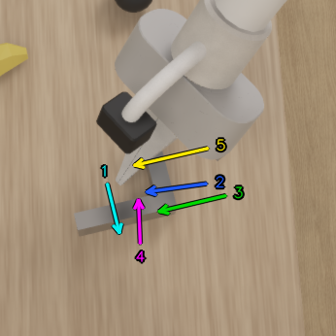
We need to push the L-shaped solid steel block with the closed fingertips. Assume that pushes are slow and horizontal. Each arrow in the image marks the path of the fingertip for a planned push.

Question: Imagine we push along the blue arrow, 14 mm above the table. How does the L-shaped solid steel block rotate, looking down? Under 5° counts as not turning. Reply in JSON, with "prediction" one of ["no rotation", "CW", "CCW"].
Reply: {"prediction": "no rotation"}
